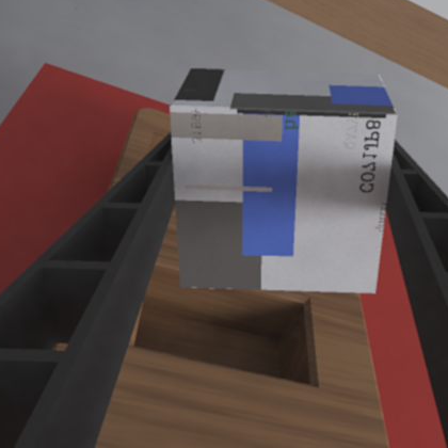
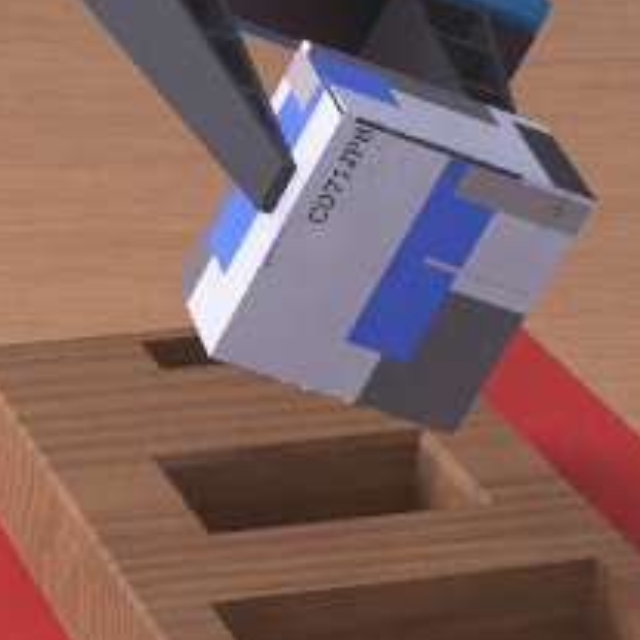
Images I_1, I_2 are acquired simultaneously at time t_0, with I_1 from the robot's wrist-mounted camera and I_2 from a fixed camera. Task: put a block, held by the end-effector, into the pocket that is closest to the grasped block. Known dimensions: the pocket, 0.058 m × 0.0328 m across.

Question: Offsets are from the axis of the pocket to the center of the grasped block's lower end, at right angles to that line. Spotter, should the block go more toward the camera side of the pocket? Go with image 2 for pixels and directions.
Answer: No
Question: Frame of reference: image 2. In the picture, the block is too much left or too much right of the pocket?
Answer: Too much left
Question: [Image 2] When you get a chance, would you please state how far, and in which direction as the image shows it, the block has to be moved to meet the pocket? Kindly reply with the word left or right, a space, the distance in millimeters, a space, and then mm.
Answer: right 3.7 mm
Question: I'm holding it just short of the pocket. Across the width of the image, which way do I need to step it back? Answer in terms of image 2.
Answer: To the right.
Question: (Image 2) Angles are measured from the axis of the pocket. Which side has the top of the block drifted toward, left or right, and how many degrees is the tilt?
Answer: Right, 23°
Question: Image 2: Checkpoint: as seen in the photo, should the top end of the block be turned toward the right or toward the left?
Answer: left
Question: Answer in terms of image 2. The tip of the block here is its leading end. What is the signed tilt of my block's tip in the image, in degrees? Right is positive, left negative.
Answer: -23°
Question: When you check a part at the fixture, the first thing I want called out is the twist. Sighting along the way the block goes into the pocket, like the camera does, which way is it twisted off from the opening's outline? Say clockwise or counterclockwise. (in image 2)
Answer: clockwise
